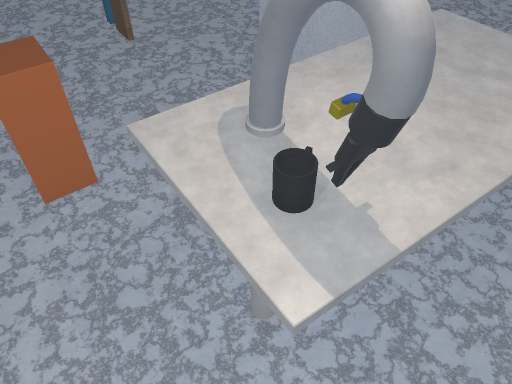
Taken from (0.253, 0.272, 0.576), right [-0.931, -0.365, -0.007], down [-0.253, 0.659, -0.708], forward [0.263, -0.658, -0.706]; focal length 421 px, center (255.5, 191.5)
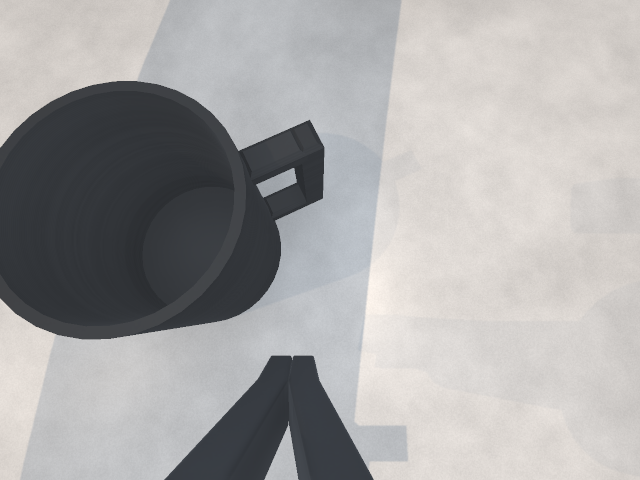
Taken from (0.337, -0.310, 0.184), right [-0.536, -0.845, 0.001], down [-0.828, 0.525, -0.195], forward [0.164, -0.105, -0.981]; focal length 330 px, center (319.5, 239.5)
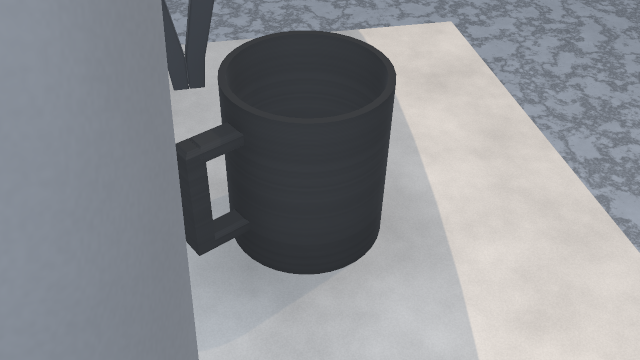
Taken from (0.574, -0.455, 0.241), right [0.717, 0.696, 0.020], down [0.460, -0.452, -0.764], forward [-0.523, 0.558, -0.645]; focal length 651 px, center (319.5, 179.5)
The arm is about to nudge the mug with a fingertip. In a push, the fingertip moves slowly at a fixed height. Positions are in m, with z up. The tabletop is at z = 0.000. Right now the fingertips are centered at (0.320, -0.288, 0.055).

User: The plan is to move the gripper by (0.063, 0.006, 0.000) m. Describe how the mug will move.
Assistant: It slides along with almost no turn.

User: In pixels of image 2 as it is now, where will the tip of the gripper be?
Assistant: (196, 243)

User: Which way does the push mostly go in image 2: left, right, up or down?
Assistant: up
